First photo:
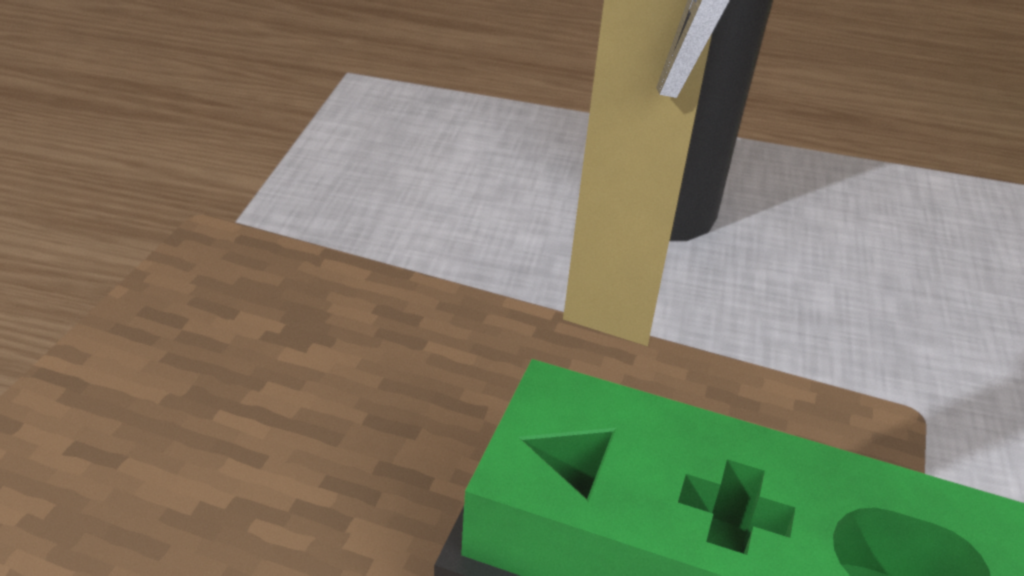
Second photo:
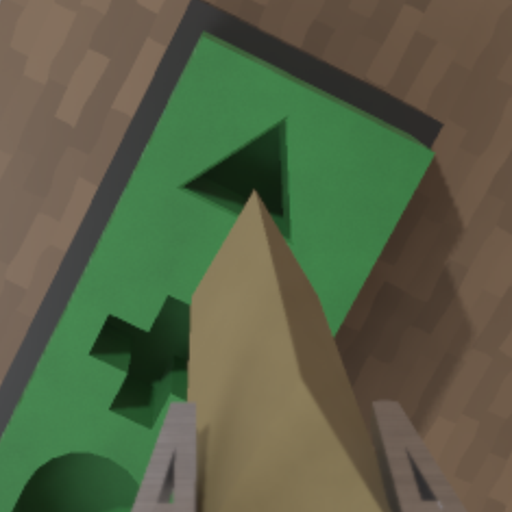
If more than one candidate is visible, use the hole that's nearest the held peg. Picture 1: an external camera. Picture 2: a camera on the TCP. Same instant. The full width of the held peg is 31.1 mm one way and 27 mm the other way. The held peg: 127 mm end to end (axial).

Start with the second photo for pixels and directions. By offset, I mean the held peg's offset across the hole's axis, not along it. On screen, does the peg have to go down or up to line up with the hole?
Up
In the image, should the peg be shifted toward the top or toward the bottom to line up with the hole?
Toward the top
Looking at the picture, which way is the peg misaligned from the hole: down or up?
Down
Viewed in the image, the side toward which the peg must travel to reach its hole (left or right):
Right
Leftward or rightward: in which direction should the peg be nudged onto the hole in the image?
Rightward
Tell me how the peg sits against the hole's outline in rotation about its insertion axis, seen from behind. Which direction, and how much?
Counterclockwise, 27 degrees
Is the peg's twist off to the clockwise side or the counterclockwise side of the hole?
counterclockwise
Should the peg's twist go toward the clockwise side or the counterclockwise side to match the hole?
clockwise
